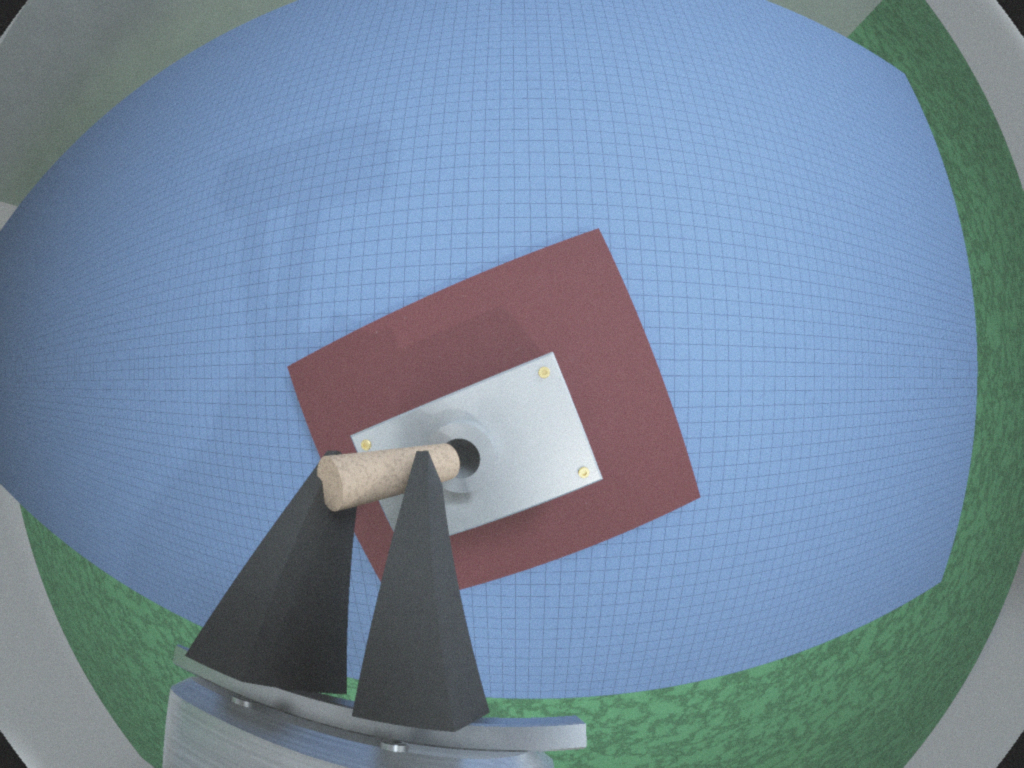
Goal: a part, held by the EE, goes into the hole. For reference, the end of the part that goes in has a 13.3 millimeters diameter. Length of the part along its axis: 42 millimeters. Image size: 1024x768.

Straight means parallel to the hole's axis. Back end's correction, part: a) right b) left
a
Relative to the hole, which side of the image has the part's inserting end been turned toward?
Right
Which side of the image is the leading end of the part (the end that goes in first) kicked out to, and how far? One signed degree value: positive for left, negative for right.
-33.1°
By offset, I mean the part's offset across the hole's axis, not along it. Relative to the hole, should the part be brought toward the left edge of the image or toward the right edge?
It should be brought toward the right edge.
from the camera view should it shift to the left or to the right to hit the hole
to the right
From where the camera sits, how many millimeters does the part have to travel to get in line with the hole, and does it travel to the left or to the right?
4 mm, to the right
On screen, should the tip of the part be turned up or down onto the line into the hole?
up
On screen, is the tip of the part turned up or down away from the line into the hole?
down
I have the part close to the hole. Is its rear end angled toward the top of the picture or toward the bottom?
Top
